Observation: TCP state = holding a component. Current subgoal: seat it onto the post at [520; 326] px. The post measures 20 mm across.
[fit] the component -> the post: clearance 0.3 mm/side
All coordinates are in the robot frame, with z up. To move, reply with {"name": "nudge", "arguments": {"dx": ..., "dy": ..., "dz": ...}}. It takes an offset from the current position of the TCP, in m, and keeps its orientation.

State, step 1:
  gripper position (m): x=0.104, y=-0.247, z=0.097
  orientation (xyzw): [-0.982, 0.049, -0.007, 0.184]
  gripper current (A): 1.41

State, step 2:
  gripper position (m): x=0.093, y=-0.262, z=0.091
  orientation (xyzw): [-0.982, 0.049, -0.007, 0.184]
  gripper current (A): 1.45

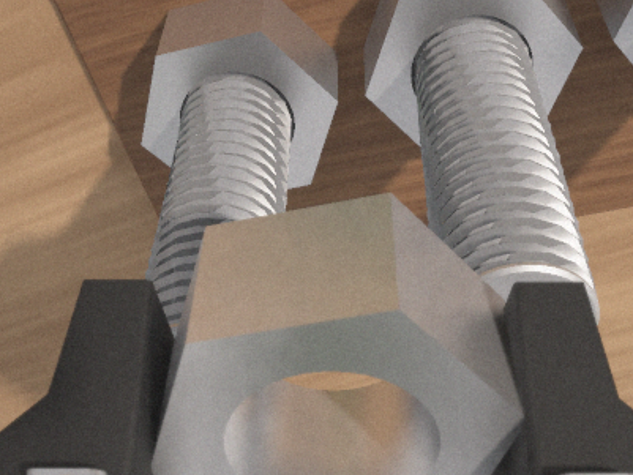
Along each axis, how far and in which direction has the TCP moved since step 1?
x=-0.011, y=-0.015, z=-0.006

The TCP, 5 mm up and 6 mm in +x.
{"name": "nudge", "arguments": {"dx": 0.006, "dy": 0.000, "dz": 0.005}}

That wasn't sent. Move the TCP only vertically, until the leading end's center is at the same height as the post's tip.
{"name": "nudge", "arguments": {"dx": 0.000, "dy": 0.000, "dz": -0.010}}
